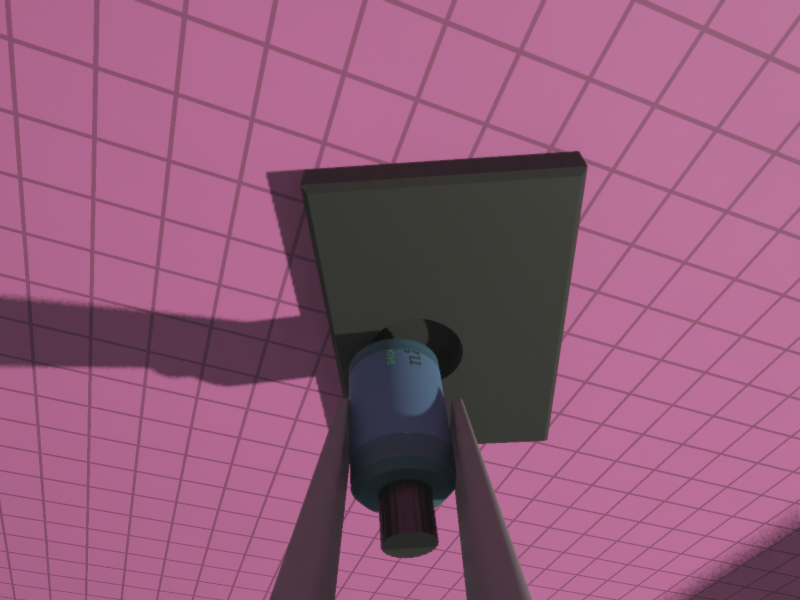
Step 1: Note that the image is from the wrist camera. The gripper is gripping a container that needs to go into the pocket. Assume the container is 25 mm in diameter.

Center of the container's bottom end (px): (393, 364)
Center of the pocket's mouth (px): (416, 353)
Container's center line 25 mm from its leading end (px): (400, 440)
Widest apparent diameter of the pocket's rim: 93 px
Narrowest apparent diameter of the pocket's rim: 66 px
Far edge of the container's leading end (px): (393, 388)
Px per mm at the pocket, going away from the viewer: 2.6
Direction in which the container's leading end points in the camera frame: [-0.08, -0.66, 0.75]
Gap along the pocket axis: 0.0011 m
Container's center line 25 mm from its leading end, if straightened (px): (392, 437)
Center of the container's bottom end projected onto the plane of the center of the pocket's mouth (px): (393, 361)

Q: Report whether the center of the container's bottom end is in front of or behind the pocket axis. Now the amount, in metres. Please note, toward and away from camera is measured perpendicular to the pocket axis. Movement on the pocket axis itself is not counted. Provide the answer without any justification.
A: 0.0031 m behind

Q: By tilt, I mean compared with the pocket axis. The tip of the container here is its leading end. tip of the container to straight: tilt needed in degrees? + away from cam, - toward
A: +3°

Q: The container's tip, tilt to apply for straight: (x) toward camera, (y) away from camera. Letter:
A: y

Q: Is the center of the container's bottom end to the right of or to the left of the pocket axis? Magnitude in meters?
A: 0.0065 m left

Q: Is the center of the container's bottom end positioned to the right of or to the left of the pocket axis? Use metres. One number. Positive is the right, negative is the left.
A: -0.0065
